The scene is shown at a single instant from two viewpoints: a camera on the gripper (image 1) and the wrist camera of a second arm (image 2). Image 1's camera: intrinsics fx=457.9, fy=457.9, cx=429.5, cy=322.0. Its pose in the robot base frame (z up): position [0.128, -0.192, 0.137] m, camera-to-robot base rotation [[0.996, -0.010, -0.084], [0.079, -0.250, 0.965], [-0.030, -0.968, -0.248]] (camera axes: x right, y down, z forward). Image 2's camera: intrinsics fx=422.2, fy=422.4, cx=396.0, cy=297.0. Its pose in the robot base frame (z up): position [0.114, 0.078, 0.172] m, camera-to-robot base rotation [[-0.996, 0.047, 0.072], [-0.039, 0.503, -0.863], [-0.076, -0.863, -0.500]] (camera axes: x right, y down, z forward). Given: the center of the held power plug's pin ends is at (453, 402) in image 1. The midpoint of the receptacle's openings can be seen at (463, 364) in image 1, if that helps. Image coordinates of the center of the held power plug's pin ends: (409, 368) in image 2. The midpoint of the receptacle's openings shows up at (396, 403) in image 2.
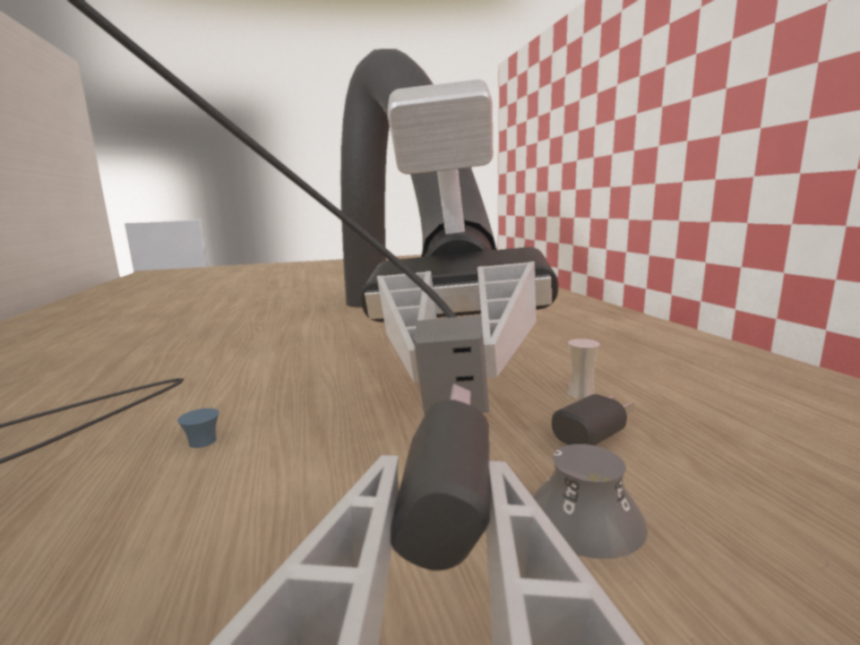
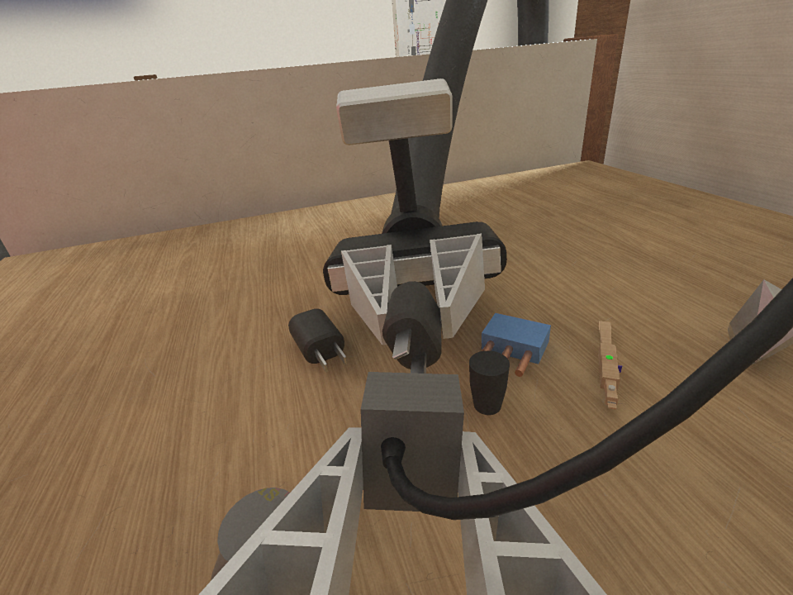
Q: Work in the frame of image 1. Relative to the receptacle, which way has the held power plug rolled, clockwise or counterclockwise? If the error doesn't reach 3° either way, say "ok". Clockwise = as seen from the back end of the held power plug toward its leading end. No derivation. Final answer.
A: Clockwise
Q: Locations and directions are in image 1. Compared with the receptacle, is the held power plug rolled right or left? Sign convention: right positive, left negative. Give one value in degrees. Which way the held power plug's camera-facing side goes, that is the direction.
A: 31
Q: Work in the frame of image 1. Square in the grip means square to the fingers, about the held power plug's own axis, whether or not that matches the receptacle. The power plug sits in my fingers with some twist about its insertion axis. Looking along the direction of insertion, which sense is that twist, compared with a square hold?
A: Clockwise
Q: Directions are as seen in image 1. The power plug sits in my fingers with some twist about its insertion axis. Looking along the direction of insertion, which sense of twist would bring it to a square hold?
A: Counterclockwise
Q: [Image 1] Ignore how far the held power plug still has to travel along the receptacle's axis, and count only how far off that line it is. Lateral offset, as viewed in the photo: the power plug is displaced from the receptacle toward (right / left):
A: Left
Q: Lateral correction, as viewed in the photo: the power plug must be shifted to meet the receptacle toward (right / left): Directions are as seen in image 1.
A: Right
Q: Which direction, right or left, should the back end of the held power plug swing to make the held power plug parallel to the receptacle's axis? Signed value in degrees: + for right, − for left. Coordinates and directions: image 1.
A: 2
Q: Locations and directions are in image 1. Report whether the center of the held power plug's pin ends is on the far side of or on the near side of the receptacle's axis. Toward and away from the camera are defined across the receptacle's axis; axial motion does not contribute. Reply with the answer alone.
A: Far side
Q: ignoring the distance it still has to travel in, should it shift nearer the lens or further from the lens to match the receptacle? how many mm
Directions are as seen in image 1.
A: nearer the lens, 2.5 mm
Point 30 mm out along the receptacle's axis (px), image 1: (462, 406)
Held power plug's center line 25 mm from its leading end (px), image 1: (447, 447)
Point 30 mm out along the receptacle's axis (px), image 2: (400, 355)
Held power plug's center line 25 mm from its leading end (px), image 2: (412, 336)
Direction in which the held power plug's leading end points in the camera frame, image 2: [-0.09, 0.39, -0.92]
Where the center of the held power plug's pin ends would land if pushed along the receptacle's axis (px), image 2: (407, 408)
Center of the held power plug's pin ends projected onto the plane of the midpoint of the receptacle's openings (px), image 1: (454, 369)
